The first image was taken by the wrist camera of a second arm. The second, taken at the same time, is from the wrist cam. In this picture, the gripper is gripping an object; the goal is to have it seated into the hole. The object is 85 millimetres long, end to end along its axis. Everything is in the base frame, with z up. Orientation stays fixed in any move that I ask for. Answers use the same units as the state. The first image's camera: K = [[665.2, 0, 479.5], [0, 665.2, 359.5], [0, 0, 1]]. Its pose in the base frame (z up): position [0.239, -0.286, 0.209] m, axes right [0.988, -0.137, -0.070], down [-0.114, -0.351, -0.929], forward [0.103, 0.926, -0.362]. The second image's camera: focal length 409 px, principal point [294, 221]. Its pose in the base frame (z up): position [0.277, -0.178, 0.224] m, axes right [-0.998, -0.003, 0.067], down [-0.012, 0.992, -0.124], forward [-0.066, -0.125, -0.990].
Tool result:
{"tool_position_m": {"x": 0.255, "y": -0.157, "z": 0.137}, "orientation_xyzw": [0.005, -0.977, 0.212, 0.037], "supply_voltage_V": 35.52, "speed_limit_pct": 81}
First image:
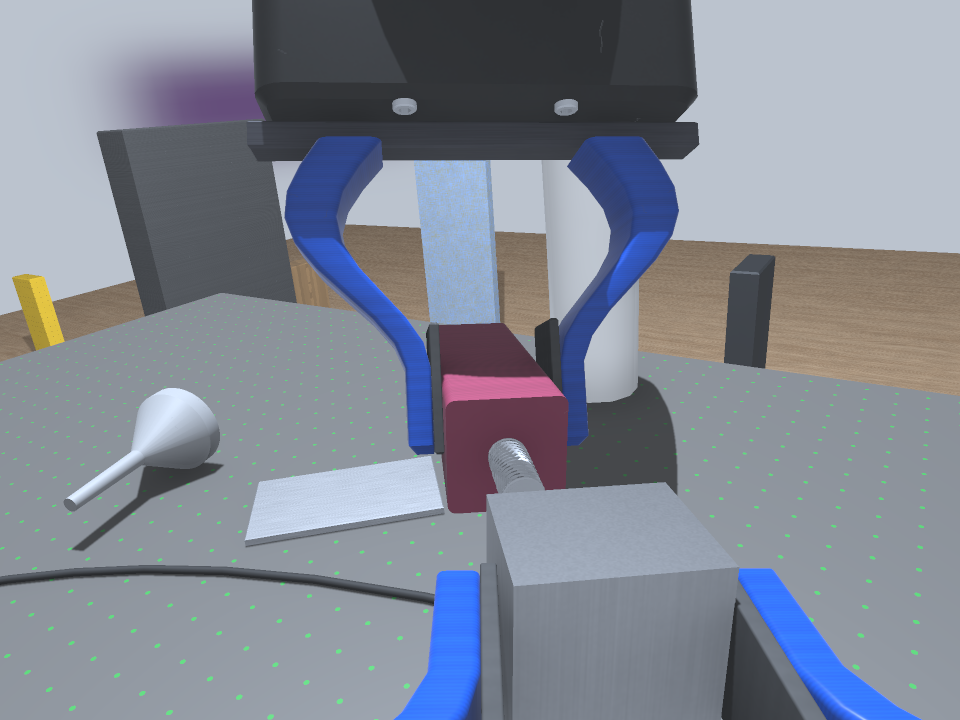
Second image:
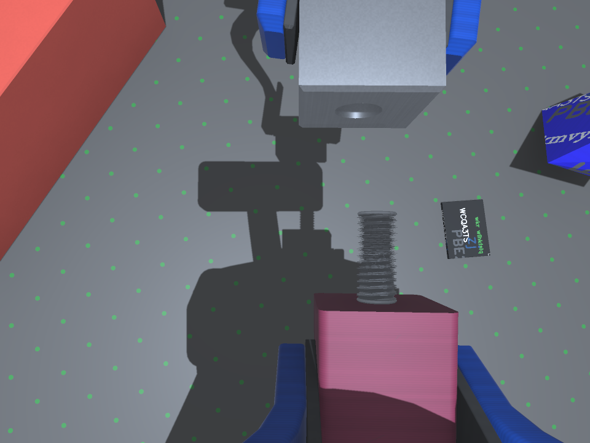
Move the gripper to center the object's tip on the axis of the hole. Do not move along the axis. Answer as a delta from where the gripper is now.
{"x": 0.004, "y": 0.000, "z": 0.001}
